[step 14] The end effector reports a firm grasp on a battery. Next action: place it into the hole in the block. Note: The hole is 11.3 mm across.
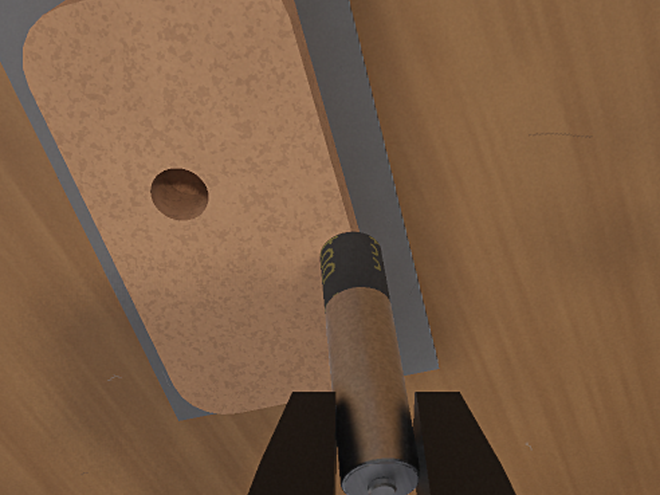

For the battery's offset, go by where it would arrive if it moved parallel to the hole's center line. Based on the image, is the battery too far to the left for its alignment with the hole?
No
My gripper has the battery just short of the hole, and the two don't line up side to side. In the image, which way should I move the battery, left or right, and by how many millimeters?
Left, 32 mm
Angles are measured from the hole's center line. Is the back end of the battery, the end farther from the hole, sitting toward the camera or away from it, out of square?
Away from it
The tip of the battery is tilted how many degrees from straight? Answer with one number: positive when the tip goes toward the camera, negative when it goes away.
+11°
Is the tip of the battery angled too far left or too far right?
Too far left
